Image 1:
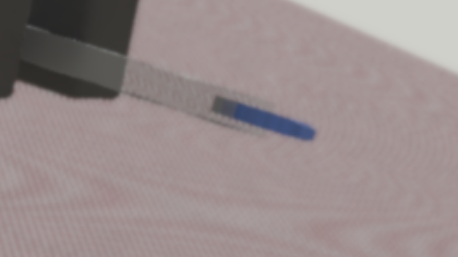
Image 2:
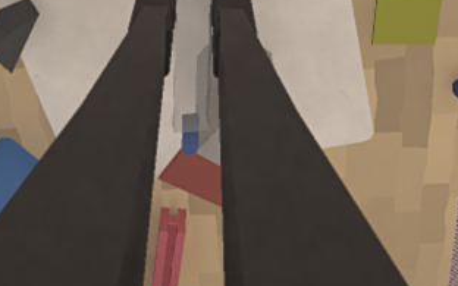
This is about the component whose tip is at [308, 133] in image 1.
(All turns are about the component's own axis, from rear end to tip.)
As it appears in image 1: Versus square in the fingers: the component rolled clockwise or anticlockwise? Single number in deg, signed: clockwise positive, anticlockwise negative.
9.8
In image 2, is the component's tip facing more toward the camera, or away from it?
Away
